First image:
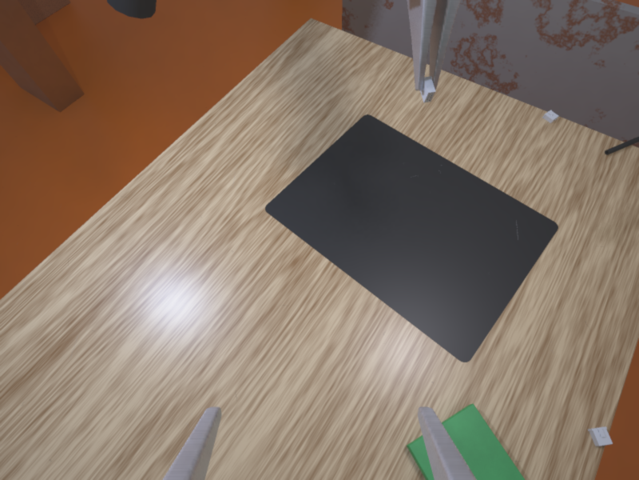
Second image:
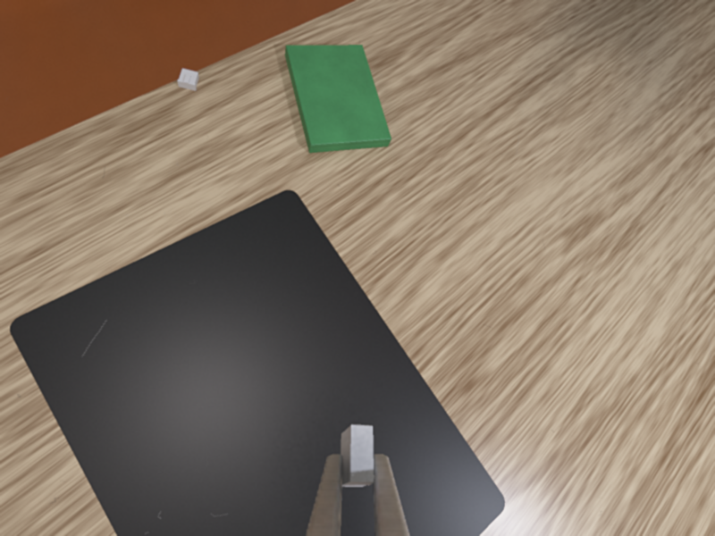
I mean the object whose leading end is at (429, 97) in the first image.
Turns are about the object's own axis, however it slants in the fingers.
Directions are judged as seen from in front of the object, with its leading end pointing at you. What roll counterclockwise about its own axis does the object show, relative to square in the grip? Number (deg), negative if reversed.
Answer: +14.2

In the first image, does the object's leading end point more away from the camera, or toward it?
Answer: Toward
